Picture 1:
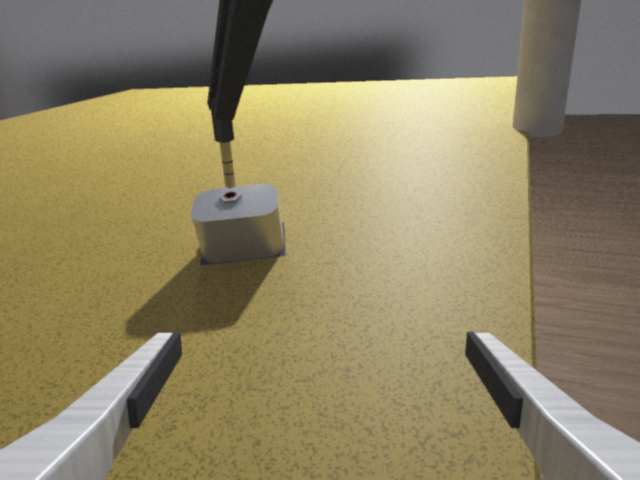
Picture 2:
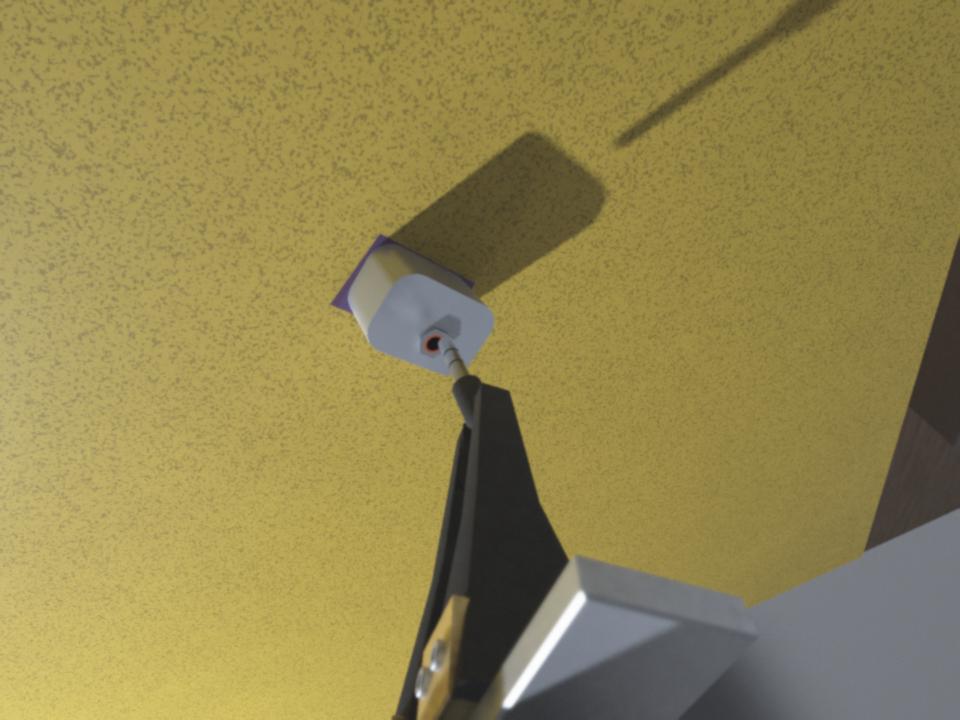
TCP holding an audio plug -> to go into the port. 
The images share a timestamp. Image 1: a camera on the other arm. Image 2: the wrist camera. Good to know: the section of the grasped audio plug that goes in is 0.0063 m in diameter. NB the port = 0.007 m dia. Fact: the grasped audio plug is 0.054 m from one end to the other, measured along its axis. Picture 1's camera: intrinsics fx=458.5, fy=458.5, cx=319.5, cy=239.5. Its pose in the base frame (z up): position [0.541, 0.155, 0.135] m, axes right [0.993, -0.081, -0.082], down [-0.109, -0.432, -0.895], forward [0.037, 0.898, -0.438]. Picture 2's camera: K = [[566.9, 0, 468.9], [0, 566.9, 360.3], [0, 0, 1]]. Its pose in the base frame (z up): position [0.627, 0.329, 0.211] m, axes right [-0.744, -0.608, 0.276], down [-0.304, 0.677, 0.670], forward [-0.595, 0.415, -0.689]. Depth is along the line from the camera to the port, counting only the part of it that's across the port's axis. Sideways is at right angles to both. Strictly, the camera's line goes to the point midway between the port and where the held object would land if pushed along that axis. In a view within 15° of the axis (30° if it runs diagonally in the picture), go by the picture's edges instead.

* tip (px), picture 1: [230, 186]
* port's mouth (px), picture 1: [230, 195]
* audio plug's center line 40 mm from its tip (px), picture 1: [222, 122]
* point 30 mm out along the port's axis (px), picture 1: [220, 152]
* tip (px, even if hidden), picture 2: [445, 342]
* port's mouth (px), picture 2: [434, 343]
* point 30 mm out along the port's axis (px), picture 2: [461, 382]
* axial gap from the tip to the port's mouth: 9 mm
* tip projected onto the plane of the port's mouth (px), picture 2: [437, 331]
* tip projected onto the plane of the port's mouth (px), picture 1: [233, 199]
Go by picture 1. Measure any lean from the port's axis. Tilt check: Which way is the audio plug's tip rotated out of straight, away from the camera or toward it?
The tip is rotated 5° toward the camera.
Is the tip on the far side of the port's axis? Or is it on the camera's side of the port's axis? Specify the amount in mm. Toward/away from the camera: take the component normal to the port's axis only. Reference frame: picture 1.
camera's side, 6 mm
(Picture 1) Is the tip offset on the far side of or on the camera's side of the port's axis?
camera's side
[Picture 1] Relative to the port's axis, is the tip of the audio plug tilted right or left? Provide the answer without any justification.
left
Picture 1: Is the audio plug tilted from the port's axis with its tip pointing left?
yes
